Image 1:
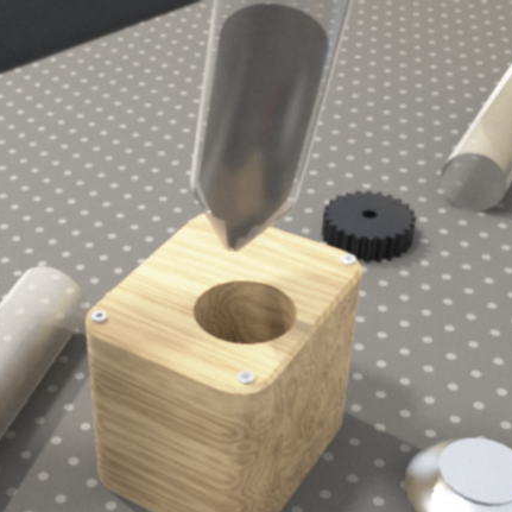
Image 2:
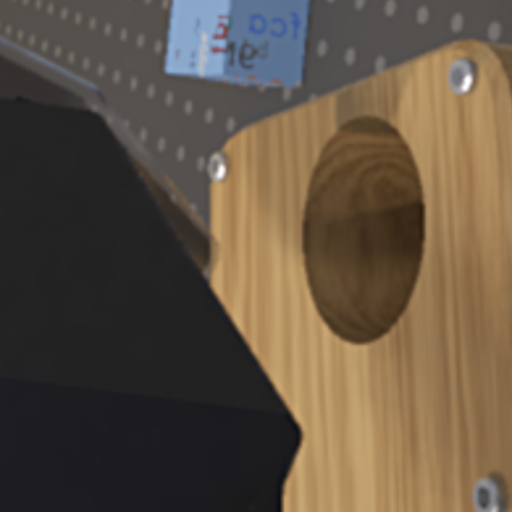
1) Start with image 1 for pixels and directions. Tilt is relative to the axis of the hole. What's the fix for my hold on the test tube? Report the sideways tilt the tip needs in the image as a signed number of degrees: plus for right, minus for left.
6°
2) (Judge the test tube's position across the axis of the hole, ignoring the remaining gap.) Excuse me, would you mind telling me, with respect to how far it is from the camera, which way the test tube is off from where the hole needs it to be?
Too far from the camera
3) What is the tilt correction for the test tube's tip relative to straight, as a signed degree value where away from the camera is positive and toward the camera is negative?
-18°
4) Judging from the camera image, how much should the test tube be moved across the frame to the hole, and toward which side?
3.9 mm toward the right
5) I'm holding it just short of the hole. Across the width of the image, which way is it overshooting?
To the left.
